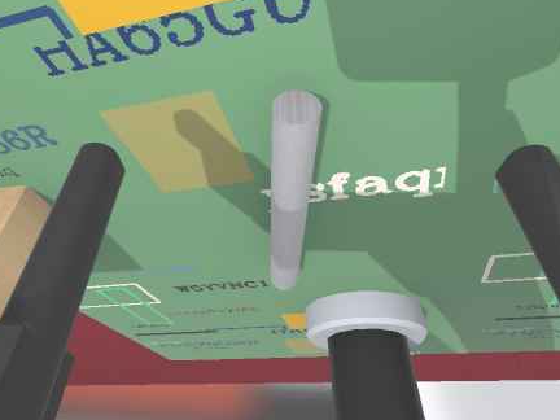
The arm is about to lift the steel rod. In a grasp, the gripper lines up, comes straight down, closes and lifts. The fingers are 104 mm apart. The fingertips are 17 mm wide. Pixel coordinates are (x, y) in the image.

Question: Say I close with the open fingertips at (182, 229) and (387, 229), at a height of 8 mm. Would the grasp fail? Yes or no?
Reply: No
